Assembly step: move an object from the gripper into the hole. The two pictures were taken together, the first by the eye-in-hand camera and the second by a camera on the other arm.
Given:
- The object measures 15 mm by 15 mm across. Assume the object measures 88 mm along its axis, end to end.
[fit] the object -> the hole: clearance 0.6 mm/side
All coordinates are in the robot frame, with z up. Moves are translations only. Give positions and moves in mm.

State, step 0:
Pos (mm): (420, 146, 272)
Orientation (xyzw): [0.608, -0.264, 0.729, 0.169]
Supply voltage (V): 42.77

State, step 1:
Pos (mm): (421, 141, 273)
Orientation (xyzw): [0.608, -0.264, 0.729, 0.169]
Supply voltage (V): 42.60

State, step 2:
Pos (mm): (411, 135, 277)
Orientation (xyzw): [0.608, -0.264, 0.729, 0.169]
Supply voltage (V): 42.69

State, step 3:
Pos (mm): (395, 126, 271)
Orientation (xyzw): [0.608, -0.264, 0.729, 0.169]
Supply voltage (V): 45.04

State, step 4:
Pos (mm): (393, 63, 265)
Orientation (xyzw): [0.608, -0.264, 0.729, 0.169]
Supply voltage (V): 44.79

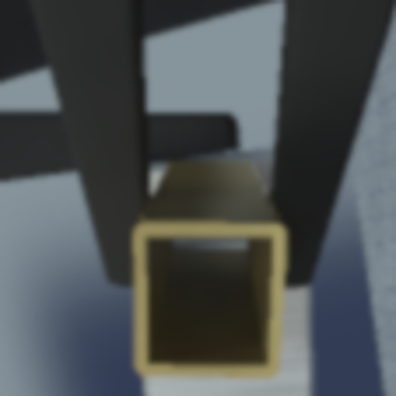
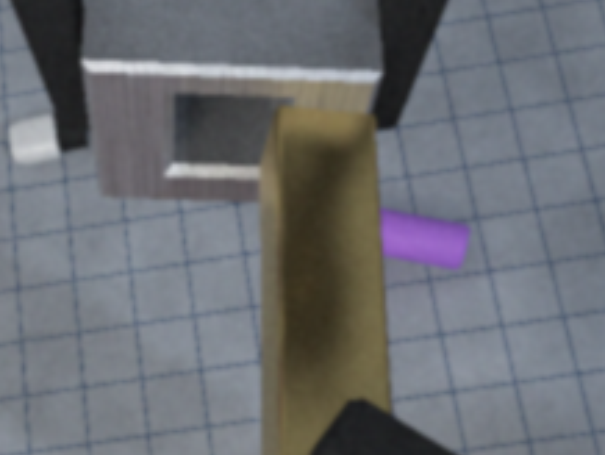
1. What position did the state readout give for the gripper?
(393, 63, 265)

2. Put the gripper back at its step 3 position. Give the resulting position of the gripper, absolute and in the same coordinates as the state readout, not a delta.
(395, 126, 271)

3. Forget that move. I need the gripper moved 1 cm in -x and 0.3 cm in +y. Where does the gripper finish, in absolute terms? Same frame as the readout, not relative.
(383, 66, 265)
